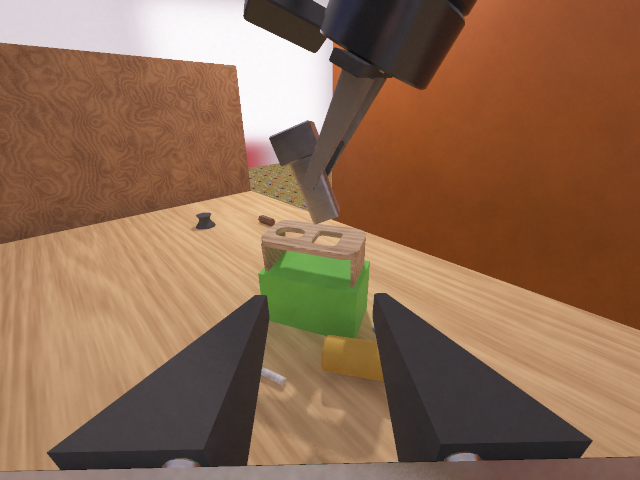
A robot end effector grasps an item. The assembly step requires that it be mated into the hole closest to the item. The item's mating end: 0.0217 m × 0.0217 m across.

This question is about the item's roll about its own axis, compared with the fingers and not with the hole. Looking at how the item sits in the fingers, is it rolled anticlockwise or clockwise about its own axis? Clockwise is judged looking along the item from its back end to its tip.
Anticlockwise

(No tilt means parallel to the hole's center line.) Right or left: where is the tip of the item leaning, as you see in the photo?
right

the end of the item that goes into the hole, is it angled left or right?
right

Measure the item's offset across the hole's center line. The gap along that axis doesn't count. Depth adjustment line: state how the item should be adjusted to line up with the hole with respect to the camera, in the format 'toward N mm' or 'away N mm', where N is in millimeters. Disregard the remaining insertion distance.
away 9 mm

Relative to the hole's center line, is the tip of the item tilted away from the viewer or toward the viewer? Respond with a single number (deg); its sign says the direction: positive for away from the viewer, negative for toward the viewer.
-9.8

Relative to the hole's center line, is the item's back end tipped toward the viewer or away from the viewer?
Away

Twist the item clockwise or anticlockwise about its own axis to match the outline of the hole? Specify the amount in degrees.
Clockwise, 17.4°

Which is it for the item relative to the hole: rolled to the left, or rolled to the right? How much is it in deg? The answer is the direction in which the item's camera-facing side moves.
Right, 17.4°
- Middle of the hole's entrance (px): (326, 237)
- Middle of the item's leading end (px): (327, 216)
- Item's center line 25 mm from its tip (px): (315, 187)
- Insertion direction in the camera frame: [0.03, 0.87, 0.48]
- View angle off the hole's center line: 61.3°
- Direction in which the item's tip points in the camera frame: [0.36, 0.88, 0.30]
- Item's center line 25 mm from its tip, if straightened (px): (326, 187)
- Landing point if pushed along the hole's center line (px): (328, 242)
